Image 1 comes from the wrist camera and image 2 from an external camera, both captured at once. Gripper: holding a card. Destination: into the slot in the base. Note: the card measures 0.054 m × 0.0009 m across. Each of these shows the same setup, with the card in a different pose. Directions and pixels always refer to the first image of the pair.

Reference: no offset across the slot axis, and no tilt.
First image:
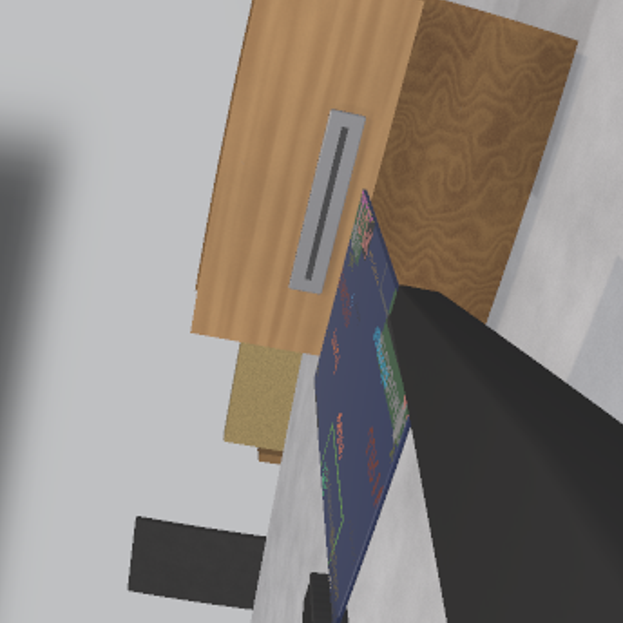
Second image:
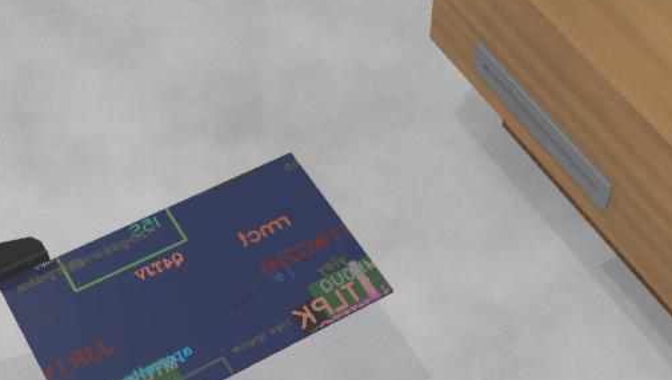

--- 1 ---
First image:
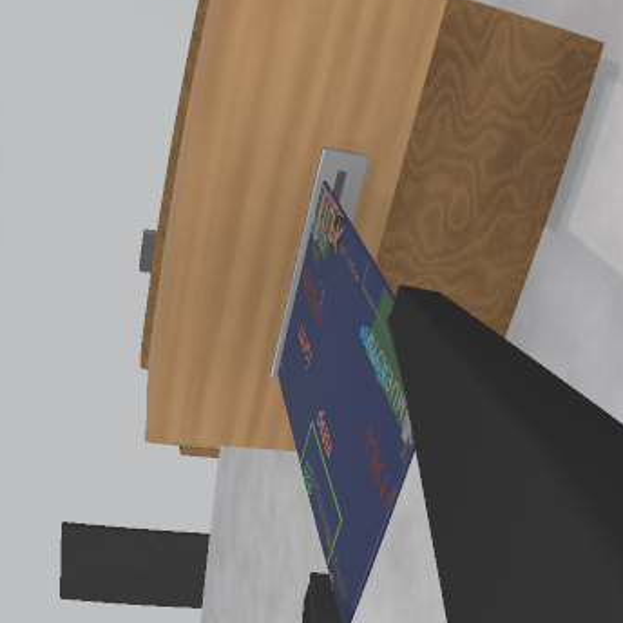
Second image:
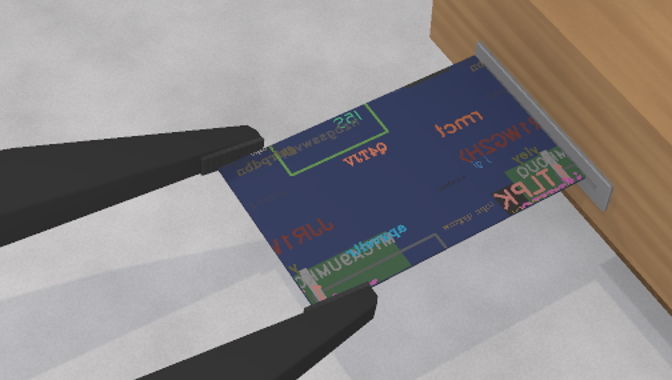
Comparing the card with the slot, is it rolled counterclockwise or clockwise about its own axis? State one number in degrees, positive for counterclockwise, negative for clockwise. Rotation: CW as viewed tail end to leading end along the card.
0
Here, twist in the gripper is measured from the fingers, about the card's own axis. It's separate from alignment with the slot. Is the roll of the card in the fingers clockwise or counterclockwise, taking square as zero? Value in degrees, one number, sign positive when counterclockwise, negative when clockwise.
0
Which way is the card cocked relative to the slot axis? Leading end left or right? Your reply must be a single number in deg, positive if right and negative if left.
0
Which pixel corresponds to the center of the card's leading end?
(300, 282)
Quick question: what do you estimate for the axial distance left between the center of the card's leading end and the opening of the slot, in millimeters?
2.9 mm

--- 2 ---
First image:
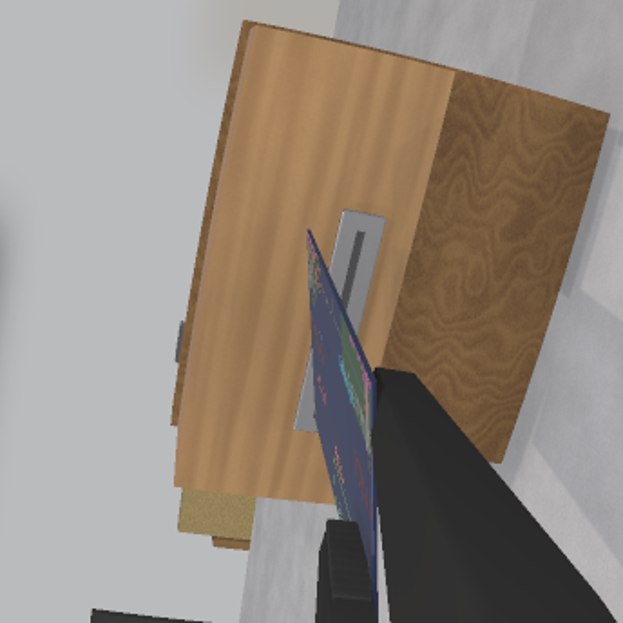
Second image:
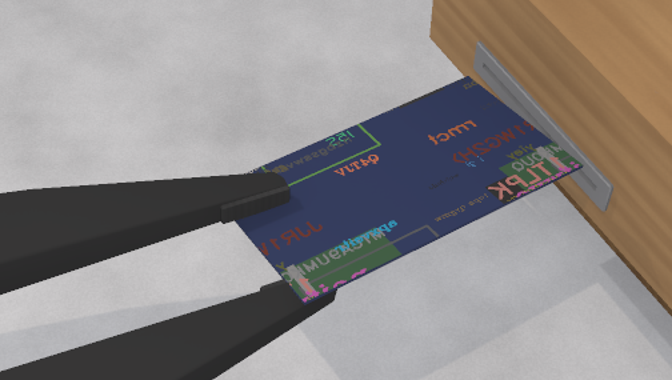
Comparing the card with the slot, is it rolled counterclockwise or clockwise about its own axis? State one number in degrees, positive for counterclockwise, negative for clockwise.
15
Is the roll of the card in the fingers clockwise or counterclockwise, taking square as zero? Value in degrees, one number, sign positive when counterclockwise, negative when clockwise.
14
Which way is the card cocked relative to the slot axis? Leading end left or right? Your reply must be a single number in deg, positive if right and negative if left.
1
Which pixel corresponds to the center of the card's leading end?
(312, 330)
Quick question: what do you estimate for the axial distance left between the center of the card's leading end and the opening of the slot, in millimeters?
7.6 mm

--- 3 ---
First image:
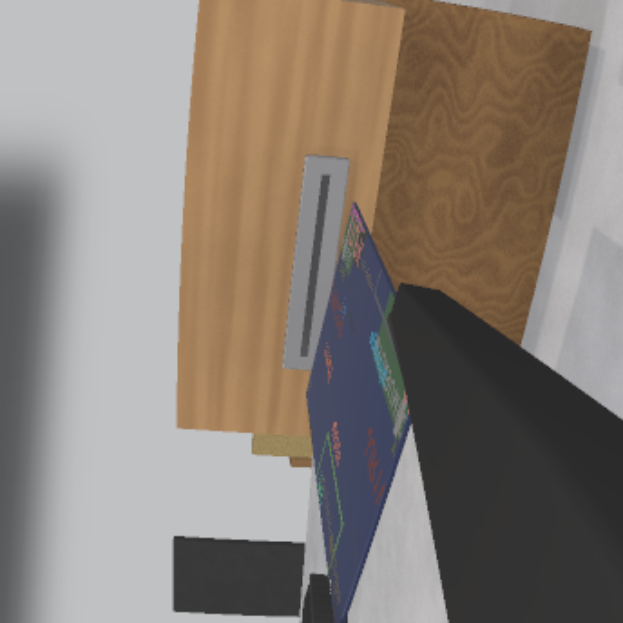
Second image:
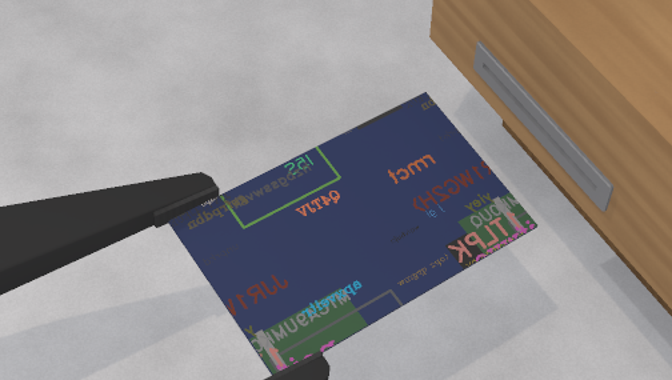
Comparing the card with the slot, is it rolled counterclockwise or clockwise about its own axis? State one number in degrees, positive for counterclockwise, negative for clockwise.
-6
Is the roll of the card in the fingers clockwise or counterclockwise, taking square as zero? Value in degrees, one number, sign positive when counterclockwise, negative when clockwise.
0
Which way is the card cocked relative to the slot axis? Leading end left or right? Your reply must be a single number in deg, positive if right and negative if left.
-1
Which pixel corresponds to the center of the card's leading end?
(329, 302)
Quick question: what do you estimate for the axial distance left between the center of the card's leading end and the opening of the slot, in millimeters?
20.1 mm

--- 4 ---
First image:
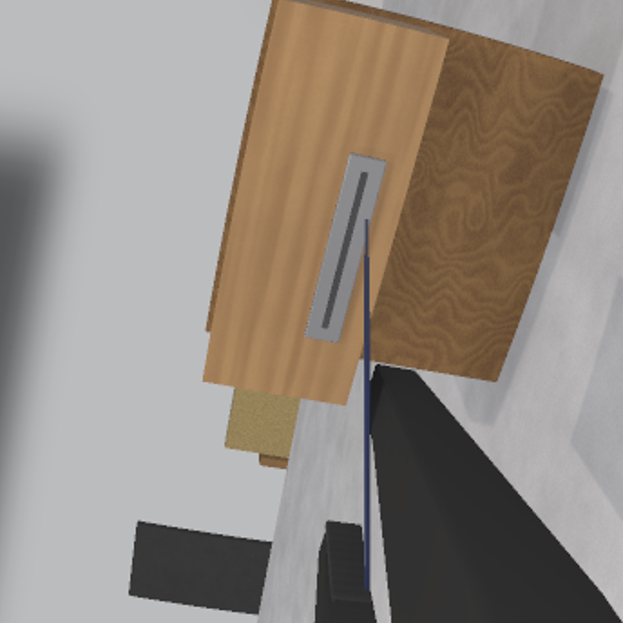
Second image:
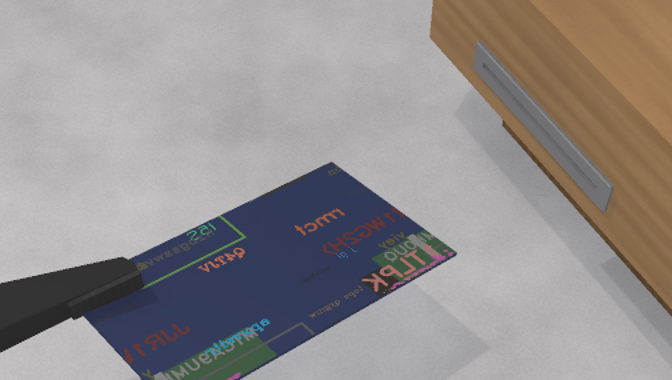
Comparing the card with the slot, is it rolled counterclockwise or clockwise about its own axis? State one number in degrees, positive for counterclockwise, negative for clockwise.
14
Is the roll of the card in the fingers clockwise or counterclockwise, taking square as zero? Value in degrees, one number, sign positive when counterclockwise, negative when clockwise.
15
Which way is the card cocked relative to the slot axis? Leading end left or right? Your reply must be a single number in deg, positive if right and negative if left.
4
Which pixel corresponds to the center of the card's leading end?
(366, 322)
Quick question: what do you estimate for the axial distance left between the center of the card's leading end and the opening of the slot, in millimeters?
51.8 mm
